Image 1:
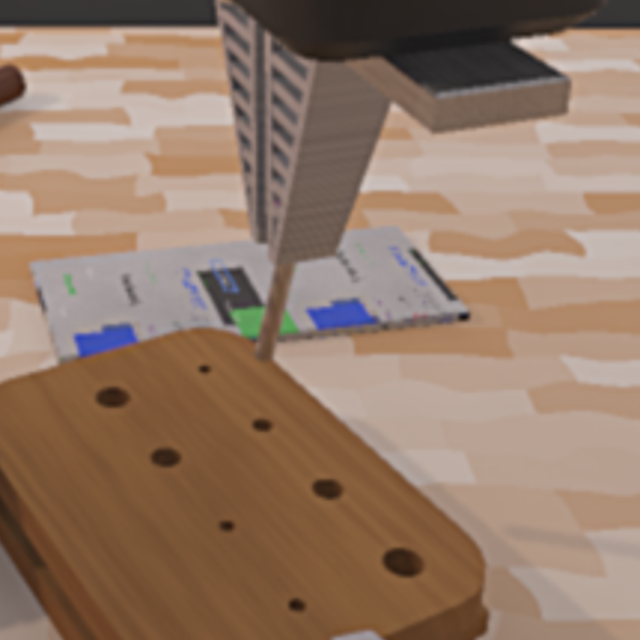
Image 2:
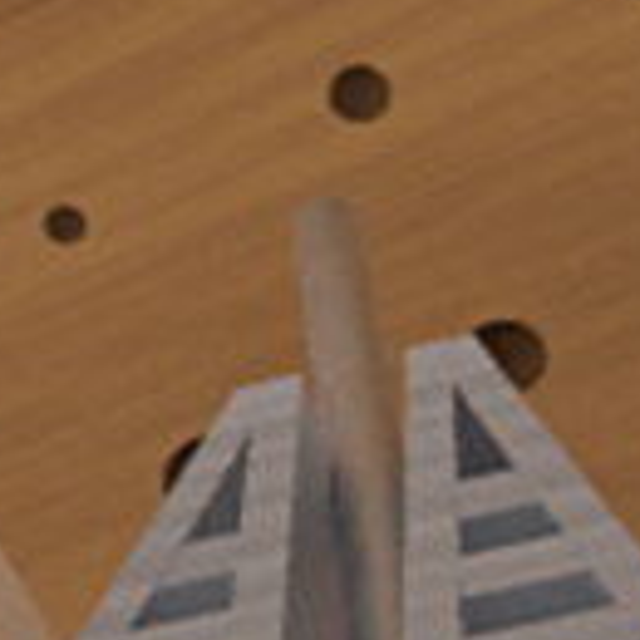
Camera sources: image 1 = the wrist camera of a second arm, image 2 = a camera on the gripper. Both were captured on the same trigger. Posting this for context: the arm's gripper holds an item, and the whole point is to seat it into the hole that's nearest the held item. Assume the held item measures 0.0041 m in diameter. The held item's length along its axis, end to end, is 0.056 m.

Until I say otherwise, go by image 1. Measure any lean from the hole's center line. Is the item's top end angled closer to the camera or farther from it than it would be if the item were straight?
It's angled closer to the camera.

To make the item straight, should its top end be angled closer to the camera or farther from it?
It should be angled farther from the camera.

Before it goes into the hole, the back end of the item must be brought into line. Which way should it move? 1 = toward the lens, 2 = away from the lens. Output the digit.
2

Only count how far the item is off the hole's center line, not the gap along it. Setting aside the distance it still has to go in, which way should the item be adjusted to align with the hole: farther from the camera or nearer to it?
Nearer

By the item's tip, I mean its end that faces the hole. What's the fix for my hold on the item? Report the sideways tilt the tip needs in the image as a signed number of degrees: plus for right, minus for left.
7.9°

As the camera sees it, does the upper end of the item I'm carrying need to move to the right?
No

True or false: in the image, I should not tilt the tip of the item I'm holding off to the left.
True
